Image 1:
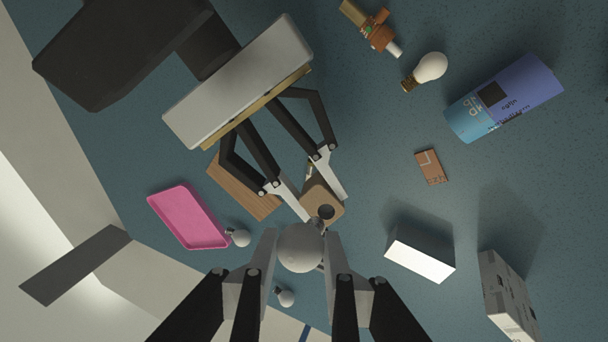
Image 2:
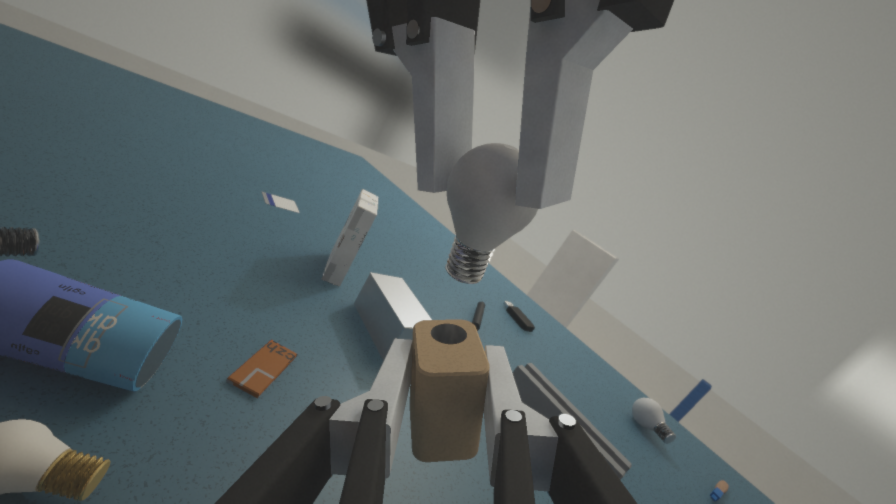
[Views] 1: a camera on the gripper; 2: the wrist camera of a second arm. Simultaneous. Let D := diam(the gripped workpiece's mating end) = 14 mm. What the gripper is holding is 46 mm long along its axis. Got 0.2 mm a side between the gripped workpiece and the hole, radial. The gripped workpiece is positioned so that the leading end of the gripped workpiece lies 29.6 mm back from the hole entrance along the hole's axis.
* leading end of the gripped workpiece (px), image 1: (316, 224)
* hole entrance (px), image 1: (326, 211)
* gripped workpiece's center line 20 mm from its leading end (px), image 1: (307, 238)
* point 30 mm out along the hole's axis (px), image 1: (325, 229)
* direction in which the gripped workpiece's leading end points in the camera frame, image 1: [0.36, -0.23, 0.90]
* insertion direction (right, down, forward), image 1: [0.10, -0.27, 0.96]
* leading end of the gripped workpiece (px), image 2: (463, 272)
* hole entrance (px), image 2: (448, 333)
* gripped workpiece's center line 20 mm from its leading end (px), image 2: (481, 223)
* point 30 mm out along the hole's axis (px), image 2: (455, 263)
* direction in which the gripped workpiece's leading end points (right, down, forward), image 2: [-0.27, 0.82, 0.51]
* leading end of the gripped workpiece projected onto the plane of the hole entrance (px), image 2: (456, 343)
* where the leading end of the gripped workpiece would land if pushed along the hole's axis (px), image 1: (318, 207)
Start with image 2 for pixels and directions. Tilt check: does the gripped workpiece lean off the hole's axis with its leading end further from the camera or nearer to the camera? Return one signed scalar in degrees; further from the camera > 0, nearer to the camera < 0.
9.9
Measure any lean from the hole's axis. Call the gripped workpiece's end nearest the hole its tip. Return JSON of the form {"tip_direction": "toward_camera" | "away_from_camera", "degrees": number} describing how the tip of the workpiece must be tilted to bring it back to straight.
{"tip_direction": "toward_camera", "degrees": 9.9}
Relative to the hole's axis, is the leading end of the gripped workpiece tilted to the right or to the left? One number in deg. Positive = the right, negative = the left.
-12.4
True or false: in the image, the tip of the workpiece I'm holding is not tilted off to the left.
False
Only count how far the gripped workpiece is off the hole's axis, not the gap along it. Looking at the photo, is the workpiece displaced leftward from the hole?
No
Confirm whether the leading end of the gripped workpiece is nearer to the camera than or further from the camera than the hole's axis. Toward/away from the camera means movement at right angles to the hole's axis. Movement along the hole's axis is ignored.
nearer
